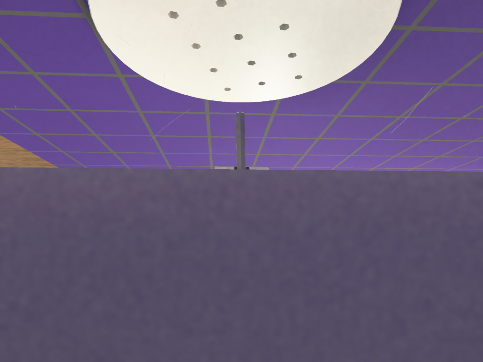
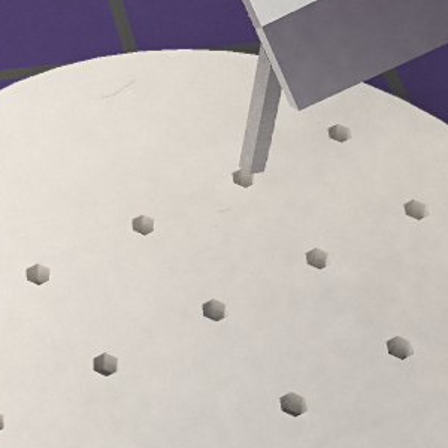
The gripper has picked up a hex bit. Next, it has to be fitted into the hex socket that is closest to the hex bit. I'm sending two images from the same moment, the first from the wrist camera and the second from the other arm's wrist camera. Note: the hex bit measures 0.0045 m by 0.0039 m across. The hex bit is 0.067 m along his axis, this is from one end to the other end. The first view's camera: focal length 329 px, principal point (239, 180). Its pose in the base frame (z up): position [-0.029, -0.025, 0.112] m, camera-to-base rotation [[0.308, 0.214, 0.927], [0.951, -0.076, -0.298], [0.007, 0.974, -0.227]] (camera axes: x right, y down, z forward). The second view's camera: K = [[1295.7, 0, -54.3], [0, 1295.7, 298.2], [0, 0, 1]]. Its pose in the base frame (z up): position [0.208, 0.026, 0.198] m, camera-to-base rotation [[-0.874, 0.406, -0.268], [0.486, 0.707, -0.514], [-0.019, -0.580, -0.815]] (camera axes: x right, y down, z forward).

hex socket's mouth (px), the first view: (238, 37)
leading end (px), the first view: (240, 113)
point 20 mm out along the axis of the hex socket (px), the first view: (238, 74)
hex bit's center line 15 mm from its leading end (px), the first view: (240, 144)
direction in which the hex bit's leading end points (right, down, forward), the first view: [-0.02, -0.98, 0.17]
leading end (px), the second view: (252, 164)
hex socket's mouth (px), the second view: (214, 310)
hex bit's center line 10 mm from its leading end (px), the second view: (261, 120)
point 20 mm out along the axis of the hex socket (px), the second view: (232, 241)
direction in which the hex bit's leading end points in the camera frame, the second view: [0.07, 0.56, 0.83]
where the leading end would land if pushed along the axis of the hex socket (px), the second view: (214, 313)
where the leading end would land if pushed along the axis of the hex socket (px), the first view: (239, 37)
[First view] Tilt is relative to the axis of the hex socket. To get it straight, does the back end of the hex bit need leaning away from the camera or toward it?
Toward the camera
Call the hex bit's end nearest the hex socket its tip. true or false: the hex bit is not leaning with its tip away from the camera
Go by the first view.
true
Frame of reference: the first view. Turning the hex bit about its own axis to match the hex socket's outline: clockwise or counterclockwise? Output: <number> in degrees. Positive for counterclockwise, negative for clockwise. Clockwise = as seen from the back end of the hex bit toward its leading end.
19
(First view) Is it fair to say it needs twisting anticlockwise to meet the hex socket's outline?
Yes
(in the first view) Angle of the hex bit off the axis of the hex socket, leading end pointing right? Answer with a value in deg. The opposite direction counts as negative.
-1
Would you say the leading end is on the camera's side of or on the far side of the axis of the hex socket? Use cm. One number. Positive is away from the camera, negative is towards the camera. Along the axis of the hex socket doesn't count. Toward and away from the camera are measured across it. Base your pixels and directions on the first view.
0.0
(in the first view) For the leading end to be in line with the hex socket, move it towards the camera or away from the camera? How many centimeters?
0.0 cm
